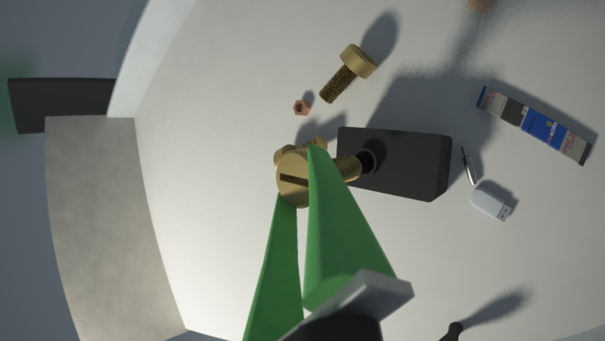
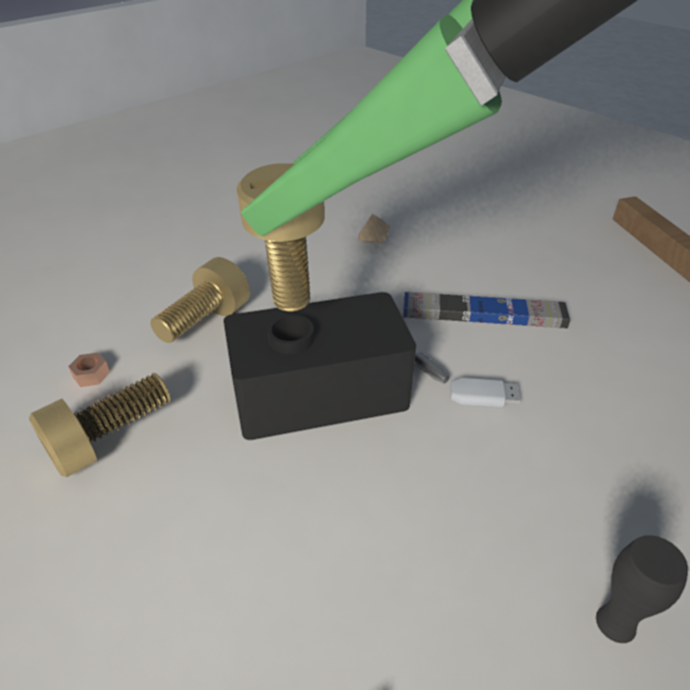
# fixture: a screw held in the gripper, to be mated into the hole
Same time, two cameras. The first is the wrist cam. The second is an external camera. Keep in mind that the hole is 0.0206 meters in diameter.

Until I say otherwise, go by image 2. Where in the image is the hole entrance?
x=290, y=328
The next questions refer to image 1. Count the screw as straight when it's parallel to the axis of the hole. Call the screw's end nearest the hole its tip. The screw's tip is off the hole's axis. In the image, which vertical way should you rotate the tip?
Down
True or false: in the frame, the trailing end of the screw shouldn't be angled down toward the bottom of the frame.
True
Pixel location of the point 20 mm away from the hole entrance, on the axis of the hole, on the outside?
x=351, y=163
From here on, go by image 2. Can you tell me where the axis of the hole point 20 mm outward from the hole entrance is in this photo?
x=288, y=299
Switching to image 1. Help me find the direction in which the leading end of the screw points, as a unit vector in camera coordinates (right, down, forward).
[0.69, -0.12, 0.71]
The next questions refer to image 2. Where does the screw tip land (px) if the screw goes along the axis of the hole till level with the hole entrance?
x=294, y=331
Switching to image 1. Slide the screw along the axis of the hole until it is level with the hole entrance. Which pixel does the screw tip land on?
x=365, y=165
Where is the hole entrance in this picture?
x=363, y=162
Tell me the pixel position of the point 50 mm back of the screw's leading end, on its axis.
x=311, y=176
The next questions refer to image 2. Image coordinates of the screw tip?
x=291, y=299
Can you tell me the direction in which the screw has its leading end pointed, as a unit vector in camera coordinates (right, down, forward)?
[0.01, 0.71, 0.70]
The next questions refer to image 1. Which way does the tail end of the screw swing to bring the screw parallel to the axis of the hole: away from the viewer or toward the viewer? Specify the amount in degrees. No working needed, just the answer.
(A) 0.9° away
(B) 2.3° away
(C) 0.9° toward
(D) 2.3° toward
D
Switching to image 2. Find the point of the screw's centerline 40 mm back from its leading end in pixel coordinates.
x=285, y=233
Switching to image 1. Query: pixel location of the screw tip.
x=352, y=167
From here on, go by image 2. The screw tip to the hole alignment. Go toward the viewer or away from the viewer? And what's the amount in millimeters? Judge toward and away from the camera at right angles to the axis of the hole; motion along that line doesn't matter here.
Away, 3 mm
